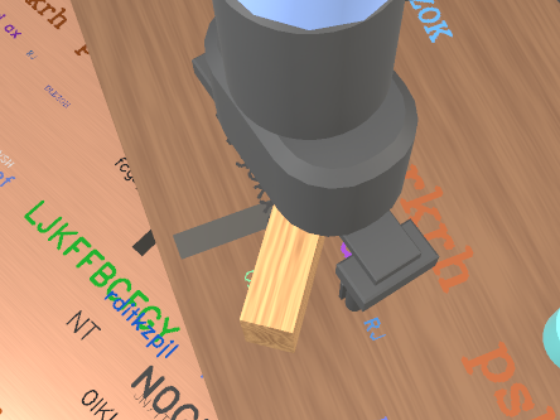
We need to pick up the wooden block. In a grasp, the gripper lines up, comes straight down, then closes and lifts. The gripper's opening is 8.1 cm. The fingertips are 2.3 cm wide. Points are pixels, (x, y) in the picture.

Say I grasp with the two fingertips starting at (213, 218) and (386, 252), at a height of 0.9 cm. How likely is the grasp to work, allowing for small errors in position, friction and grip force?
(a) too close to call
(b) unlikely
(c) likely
c
